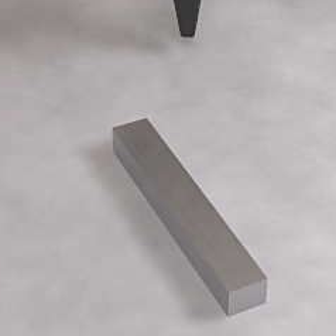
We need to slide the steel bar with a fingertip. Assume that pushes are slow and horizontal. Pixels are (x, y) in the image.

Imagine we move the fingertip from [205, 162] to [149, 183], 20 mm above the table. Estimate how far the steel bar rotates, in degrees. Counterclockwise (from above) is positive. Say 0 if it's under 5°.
20
